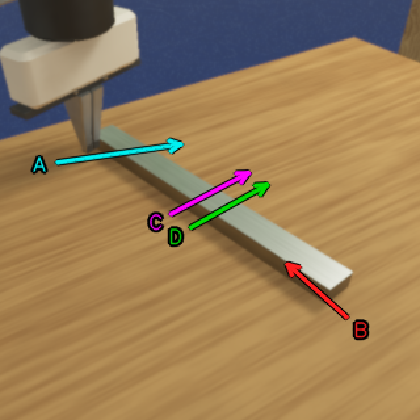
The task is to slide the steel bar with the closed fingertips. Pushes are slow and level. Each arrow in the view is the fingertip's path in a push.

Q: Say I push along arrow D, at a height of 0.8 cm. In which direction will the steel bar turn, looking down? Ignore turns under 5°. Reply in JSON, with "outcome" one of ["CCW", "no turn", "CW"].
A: {"outcome": "CCW"}
